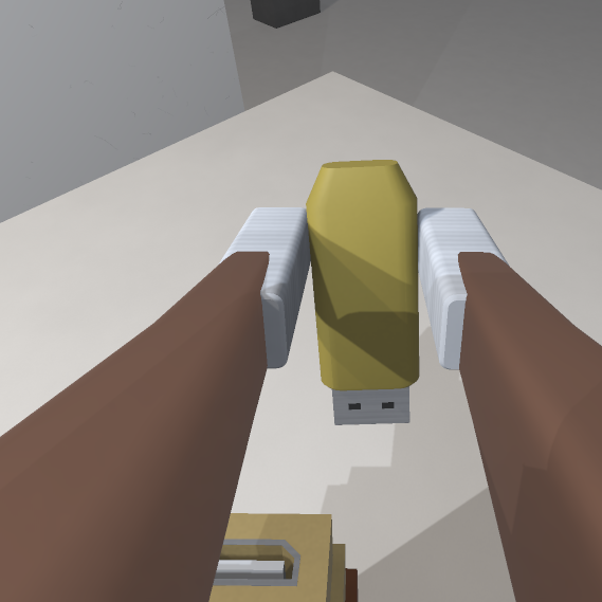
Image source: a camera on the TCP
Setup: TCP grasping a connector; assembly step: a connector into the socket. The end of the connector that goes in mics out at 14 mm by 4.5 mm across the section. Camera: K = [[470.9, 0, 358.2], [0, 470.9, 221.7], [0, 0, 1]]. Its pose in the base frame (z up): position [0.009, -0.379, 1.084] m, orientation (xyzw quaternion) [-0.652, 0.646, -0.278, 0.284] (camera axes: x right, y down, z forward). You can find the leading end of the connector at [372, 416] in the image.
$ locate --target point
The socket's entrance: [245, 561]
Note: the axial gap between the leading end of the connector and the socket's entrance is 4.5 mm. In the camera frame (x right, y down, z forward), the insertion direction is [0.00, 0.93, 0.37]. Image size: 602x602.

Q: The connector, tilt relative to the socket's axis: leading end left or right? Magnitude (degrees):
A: Right, 2.3°

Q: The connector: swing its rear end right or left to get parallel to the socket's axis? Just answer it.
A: Right

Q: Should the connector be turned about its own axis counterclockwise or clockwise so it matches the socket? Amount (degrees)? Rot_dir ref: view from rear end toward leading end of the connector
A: 0.0°

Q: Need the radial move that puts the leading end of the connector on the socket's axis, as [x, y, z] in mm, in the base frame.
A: [-22.3, 19.0, 8.8]

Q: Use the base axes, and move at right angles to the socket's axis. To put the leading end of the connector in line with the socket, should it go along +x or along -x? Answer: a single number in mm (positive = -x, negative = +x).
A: 22.3

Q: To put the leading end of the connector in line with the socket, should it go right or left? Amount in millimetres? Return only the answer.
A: Left, 22.0 mm

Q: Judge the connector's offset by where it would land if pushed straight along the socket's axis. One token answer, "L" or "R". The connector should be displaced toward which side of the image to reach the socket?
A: L

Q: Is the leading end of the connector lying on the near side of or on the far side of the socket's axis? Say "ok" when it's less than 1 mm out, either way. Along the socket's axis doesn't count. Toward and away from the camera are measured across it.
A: Far side

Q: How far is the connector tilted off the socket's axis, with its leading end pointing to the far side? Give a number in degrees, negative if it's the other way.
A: -4.2

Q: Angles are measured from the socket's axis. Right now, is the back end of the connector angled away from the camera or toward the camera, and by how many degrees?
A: Away from the camera, 4.2 degrees
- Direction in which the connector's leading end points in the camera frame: [0.05, 0.95, 0.30]
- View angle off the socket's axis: 34.3°
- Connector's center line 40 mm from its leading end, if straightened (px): [374, 221]
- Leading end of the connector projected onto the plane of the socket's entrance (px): [371, 434]
